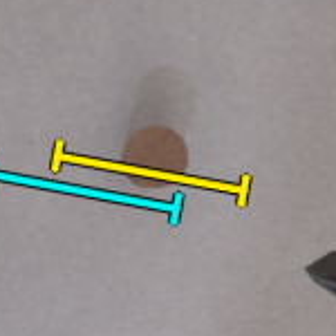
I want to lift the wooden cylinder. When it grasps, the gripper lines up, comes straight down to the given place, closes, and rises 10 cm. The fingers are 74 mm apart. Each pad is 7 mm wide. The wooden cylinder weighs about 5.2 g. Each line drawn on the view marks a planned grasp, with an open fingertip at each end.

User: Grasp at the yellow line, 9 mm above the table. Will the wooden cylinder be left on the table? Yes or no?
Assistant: No
